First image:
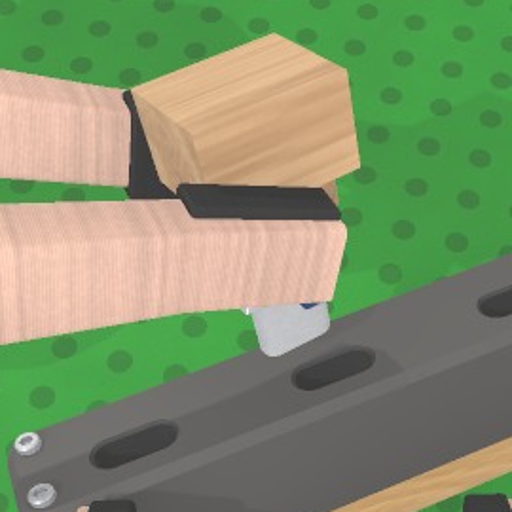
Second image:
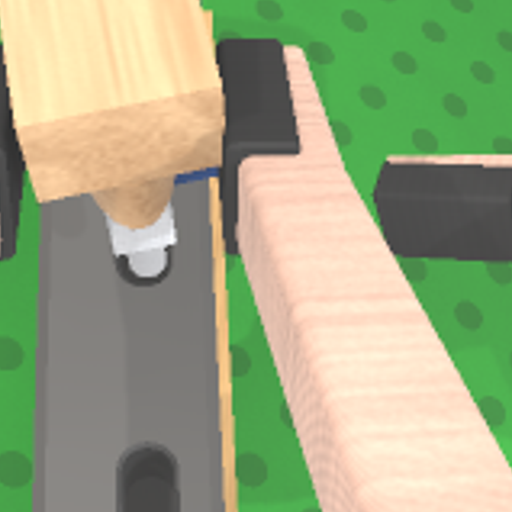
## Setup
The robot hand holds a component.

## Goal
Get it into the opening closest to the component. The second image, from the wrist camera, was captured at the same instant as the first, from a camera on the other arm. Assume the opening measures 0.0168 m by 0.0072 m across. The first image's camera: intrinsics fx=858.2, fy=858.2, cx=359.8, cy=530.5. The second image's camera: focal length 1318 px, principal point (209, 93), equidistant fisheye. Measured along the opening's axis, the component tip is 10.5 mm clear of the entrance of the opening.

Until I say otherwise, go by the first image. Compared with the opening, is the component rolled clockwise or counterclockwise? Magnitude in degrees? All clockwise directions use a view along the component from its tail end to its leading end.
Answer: 9.6 degrees counterclockwise
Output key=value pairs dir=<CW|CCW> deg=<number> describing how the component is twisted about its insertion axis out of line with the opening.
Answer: dir=CCW deg=9.6
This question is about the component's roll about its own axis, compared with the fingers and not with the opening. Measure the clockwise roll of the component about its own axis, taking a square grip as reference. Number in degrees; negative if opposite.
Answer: -9.6
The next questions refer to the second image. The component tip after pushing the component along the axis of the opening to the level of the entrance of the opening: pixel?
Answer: (144, 270)
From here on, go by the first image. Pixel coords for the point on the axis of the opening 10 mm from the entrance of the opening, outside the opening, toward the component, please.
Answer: (326, 328)
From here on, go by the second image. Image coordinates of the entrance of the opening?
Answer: (143, 233)
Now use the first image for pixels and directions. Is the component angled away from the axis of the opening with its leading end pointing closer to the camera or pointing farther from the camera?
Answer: Closer
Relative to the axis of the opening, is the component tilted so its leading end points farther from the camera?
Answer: No
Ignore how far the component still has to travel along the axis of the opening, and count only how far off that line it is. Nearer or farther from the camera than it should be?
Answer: nearer
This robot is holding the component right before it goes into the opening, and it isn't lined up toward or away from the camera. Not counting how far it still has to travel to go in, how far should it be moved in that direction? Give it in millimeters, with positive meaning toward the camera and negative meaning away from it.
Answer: -1.7 mm
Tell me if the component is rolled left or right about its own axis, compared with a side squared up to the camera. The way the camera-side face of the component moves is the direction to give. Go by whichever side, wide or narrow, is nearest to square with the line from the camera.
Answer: Right
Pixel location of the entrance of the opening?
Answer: (333, 367)
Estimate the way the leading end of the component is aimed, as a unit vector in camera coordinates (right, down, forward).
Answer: [0.13, 0.64, 0.75]
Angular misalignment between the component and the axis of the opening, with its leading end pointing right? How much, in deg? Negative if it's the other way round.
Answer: 0.9
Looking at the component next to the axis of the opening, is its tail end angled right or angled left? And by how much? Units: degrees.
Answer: 0.9 degrees left
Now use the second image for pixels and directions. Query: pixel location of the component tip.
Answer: (142, 233)
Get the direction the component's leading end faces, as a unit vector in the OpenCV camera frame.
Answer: [0.06, 0.59, 0.80]
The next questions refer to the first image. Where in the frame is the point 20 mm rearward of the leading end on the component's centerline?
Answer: (274, 244)
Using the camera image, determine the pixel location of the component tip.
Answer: (296, 338)
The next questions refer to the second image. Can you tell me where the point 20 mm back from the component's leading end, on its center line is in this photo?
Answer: (126, 154)
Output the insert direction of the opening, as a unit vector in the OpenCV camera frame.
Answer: [0.00, 0.60, 0.80]
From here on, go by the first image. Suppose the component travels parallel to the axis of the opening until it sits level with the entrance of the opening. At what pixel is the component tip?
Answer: (305, 378)
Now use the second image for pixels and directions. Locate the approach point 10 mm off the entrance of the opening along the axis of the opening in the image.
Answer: (140, 198)
